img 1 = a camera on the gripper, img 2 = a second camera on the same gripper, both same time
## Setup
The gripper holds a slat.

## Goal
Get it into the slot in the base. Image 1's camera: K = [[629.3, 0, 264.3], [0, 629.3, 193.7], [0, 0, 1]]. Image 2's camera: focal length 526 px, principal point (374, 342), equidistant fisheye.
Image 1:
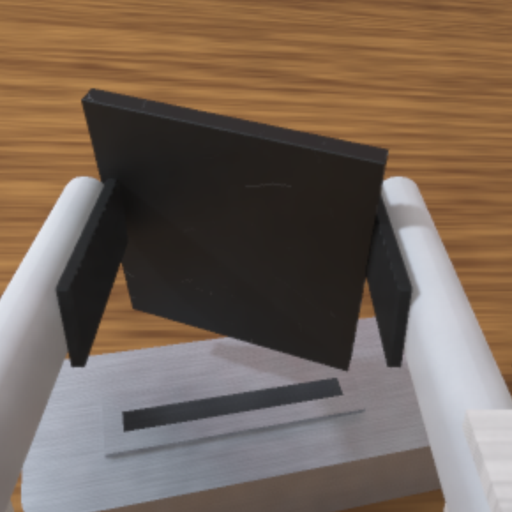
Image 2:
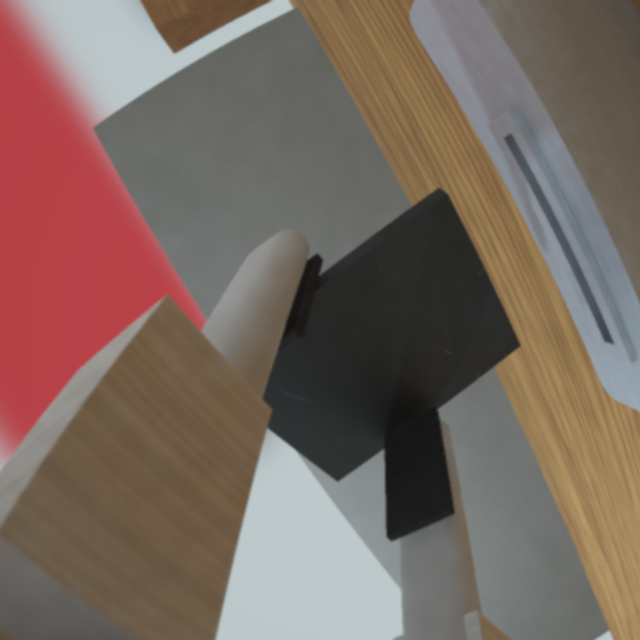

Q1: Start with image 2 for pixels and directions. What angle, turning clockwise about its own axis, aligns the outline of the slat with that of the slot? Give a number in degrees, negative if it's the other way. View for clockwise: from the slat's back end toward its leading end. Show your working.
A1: Across its leading end, its midline runs from (443, 190) to (517, 341)
Matched to the slot, that would run from (420, 183) to (544, 363)
So it's rolled about 32° clockwise
Answer: -32

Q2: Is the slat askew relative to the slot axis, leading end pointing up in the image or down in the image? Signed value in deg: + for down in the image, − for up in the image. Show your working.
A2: Leading end at (486, 276)
50 mm back along its center line: (327, 396)
If it were straight, that would be at (313, 378)
The difference has a component of 22.4 px down in the image
At about 4.04 px/mm, that's 22.4 / 4.04 = 5.5 mm
Its back end leans asin(5.5 / 50) = 6° that way, so its leading end points up in the image
Answer: -6

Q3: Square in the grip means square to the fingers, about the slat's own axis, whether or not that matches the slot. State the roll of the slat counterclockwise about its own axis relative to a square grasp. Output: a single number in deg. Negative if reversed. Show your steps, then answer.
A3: Across its leading end, its midline runs from (443, 190) to (517, 341)
Square in the fingers, that would run from (427, 182) to (534, 356)
So it's rolled about 19° clockwise
Answer: -19

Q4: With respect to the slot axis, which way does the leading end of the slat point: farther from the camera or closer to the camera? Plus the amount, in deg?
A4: Closer, 3 deg

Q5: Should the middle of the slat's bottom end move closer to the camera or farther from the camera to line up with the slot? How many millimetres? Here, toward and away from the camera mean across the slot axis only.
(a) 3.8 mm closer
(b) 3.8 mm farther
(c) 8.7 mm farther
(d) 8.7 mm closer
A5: d

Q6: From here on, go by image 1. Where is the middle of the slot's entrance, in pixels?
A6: (236, 403)

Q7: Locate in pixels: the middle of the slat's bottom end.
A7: (238, 332)

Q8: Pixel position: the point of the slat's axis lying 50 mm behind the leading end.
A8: (231, 188)

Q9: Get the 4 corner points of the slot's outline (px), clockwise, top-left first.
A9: (122, 411), (337, 377), (343, 395), (123, 432)

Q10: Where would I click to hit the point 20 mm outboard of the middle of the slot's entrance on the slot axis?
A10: (244, 363)

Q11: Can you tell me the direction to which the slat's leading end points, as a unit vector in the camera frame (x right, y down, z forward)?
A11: [0.00, 0.72, 0.70]

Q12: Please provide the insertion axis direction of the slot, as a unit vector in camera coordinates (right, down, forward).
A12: [-0.12, 0.71, 0.70]

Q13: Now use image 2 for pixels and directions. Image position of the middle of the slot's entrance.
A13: (563, 241)

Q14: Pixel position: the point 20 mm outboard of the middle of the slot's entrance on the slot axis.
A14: (496, 281)

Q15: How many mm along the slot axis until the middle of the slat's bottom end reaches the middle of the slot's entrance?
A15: 19.2 mm

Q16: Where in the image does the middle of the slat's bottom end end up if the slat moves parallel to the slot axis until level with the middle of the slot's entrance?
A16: (546, 240)

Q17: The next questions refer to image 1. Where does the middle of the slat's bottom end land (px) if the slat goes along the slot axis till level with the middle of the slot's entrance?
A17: (231, 372)

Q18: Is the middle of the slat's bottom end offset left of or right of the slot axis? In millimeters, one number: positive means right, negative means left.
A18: -2.6

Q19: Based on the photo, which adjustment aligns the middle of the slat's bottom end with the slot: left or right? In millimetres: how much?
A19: Right, 2.6 mm
